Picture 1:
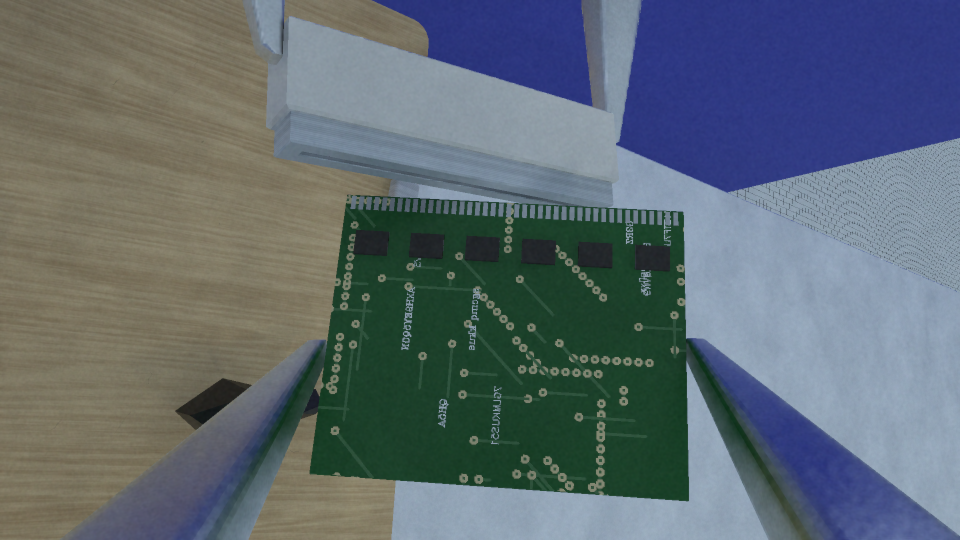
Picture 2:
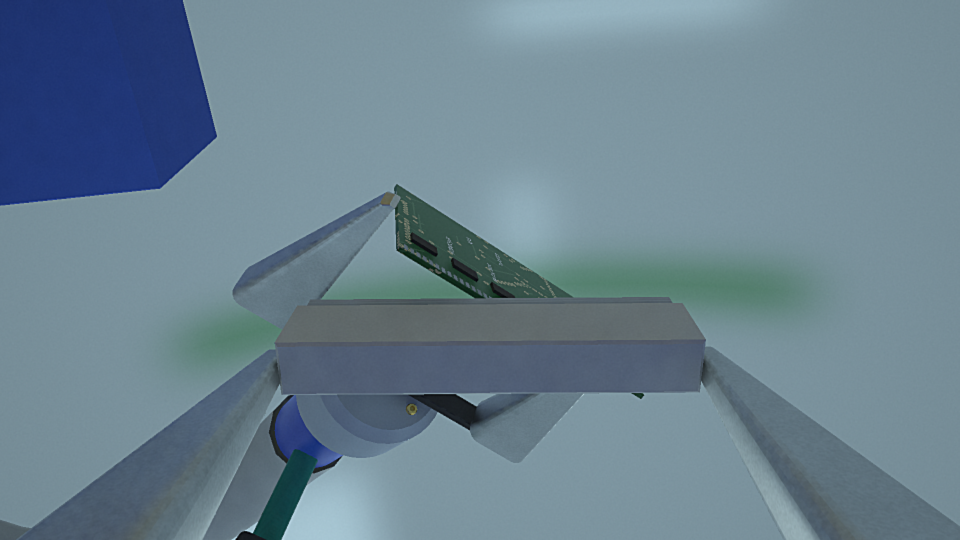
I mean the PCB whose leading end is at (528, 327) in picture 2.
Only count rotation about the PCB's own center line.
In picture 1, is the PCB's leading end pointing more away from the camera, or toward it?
Away

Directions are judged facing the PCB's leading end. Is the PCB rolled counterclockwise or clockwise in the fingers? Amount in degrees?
0°
